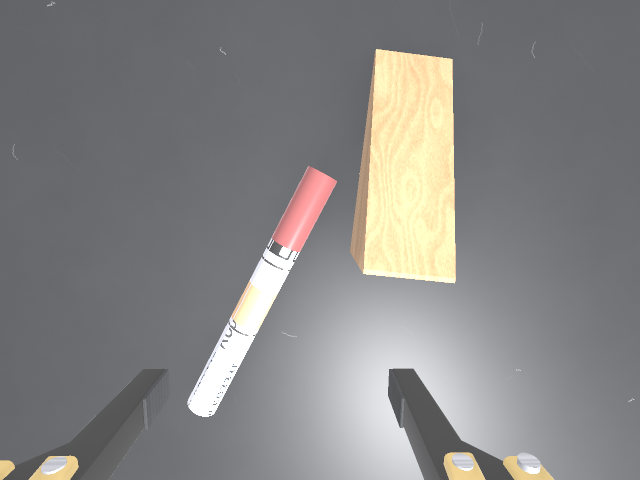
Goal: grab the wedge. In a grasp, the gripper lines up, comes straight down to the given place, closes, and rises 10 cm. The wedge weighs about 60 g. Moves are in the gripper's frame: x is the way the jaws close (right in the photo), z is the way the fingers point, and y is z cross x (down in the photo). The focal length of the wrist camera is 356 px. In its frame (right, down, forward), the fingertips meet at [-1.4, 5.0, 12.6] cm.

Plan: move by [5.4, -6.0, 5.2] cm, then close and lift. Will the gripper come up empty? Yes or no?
No

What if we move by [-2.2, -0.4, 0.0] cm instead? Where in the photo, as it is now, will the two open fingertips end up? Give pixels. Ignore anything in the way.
[103, 371] and [325, 371]
